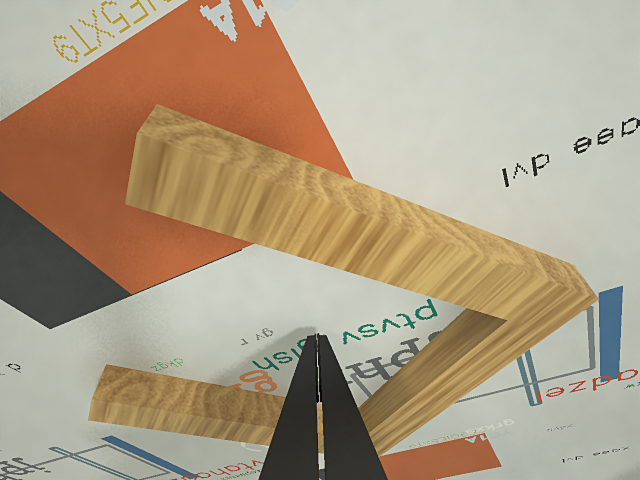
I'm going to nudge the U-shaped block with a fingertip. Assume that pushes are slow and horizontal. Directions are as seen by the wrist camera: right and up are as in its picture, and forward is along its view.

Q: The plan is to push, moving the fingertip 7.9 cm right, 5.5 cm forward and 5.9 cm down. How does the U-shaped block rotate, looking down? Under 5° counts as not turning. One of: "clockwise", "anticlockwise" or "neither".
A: neither
